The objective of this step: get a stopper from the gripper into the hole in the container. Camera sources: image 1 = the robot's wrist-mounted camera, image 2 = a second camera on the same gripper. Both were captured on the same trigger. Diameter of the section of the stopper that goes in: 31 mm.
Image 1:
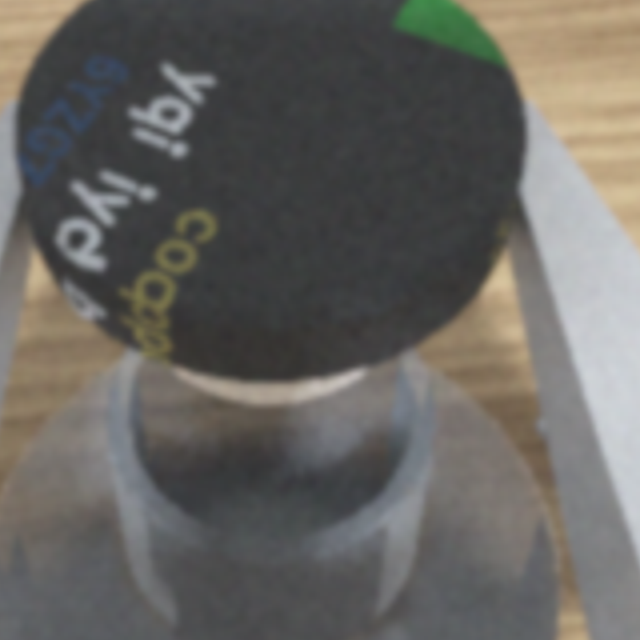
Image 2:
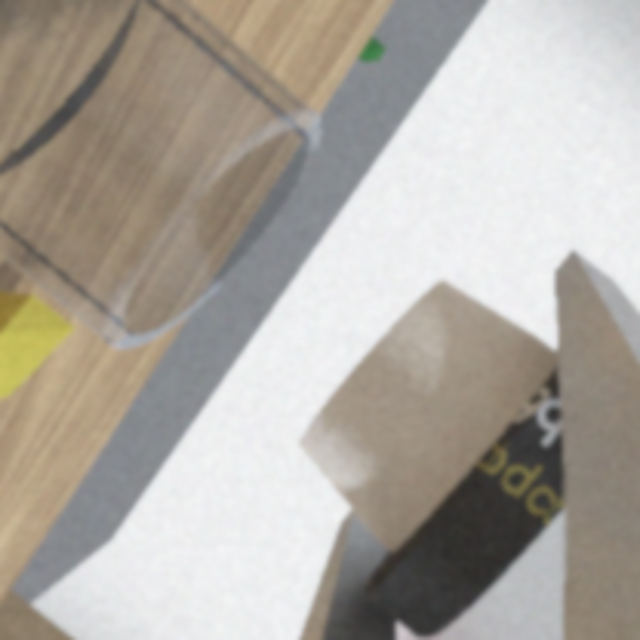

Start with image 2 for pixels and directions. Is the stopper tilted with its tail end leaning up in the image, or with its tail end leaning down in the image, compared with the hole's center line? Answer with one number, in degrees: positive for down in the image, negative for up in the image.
0
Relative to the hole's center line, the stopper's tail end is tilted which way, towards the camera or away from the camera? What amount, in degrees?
0°
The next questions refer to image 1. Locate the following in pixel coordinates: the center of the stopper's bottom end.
[270, 285]
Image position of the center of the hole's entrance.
[271, 405]
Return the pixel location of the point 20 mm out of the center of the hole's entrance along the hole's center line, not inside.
[271, 301]
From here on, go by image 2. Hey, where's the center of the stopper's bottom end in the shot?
[372, 362]
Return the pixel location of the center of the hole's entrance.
[220, 234]
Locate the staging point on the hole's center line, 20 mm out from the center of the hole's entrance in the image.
[353, 347]
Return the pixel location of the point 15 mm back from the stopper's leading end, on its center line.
[467, 444]
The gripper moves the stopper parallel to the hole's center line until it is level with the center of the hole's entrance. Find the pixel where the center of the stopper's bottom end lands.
[220, 233]
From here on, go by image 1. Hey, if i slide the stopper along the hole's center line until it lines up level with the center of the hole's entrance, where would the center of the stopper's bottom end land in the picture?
[270, 405]
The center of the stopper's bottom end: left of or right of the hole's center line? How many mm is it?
0.1 mm left
